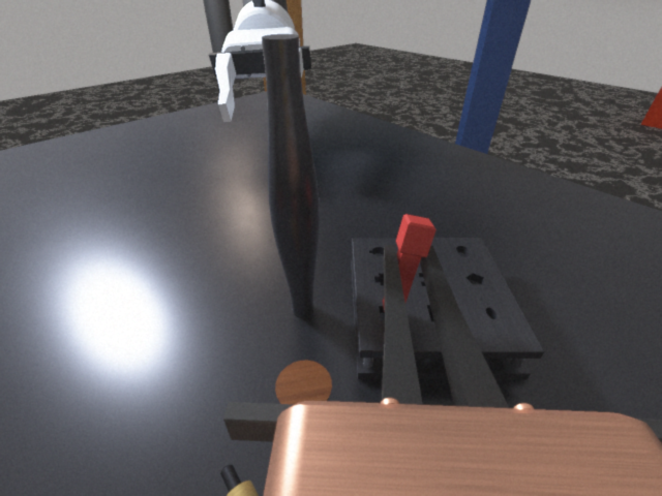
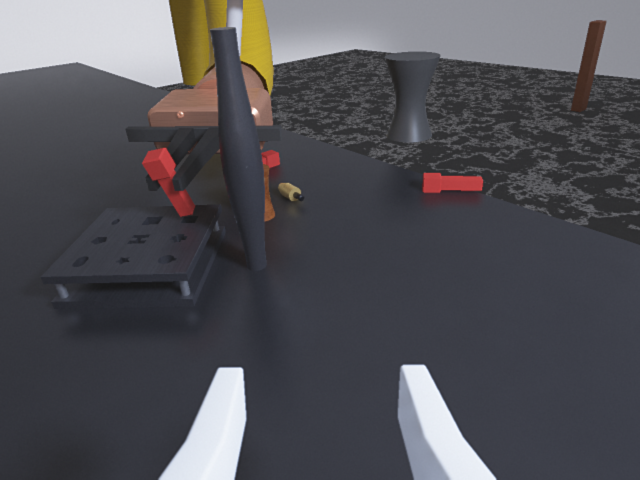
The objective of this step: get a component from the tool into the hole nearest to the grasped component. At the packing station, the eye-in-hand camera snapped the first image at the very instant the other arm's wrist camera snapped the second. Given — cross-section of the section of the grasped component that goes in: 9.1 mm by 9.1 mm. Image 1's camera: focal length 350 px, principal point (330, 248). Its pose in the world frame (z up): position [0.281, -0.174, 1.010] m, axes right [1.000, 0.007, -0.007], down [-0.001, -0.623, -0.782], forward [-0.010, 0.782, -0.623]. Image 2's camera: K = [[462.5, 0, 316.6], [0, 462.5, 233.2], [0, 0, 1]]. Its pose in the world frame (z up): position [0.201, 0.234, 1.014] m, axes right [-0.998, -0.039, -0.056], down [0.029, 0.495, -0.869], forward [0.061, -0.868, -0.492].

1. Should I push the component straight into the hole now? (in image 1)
No. Swing the component's tail end 8° to the left and 16° nearer to the camera, pivoting on its tip. Turn it 3° anticlockwise, as seen from its tail end. Move the component 0.8 mm to the left and 1.6 mm further from the camera. Then guide it straight in.
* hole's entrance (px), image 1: (389, 313)
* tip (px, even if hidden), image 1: (391, 308)
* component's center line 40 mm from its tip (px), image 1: (414, 238)
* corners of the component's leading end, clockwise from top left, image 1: (383, 303), (397, 306), (400, 314), (385, 311)
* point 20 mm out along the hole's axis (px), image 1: (393, 286)
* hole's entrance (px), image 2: (189, 219)
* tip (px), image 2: (188, 211)
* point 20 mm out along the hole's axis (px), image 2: (184, 193)
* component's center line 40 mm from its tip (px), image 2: (160, 166)
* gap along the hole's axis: 5.3 mm
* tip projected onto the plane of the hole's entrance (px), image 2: (189, 218)
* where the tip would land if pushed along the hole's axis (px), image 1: (390, 315)

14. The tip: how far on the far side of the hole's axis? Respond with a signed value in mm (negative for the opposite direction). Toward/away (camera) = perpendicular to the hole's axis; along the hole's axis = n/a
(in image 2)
1.8

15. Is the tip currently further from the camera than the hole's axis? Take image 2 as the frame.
yes
